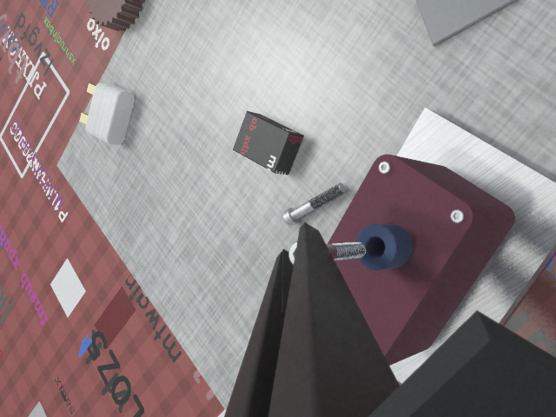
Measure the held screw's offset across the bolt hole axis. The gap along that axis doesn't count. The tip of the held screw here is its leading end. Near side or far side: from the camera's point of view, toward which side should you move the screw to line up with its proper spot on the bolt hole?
Near side
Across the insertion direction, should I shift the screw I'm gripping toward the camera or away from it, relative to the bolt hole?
I should shift it toward the camera.
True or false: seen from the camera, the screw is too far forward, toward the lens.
False
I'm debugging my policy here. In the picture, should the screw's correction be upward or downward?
Upward
